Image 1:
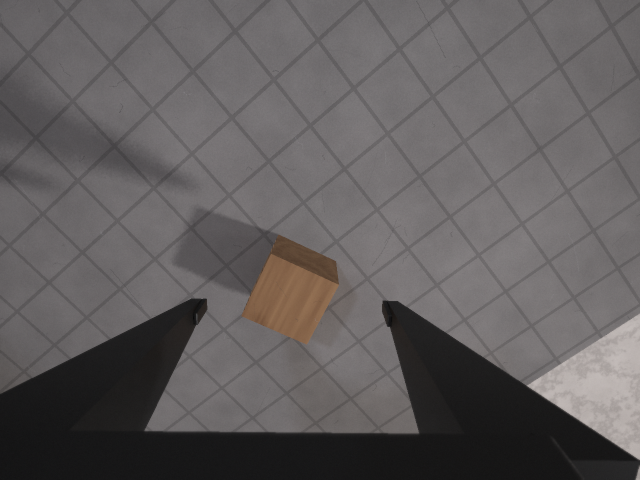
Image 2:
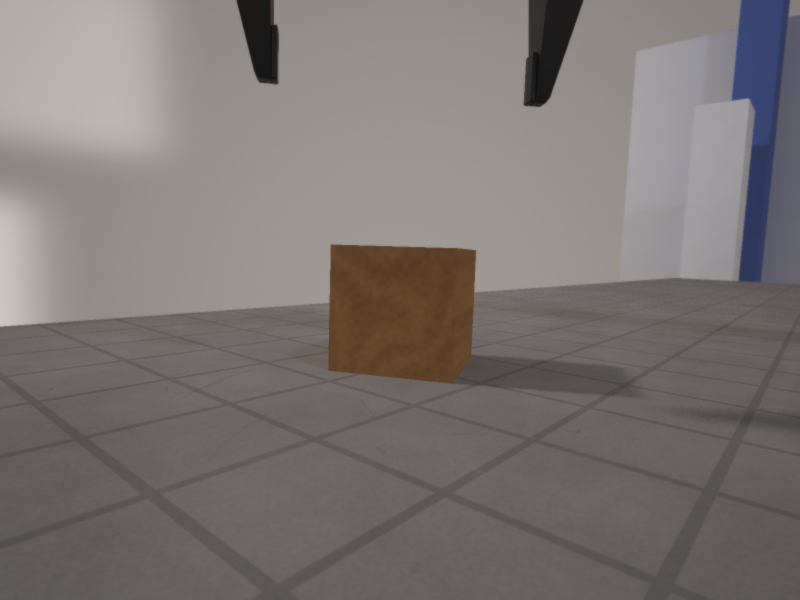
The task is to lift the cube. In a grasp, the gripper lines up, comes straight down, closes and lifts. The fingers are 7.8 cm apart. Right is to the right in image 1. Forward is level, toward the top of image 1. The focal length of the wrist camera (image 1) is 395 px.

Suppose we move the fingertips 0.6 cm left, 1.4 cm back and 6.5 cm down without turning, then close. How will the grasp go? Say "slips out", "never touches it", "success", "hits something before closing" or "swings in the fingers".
success

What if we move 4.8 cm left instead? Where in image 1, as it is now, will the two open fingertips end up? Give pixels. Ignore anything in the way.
(99, 303) and (274, 305)
